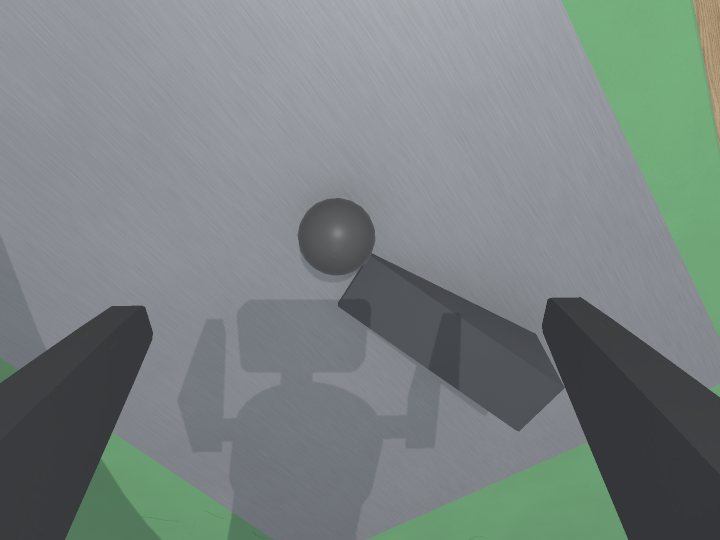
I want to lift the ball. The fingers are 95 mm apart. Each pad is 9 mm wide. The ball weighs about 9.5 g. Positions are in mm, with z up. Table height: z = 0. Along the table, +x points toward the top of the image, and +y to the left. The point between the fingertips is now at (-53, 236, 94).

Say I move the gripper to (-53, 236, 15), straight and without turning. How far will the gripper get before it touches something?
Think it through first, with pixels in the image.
Path of the gripper's tip: (346, 316) to (350, 196)
Height above the table: 94 mm to 15 mm
Nothing is in the way.
Answer: All the way
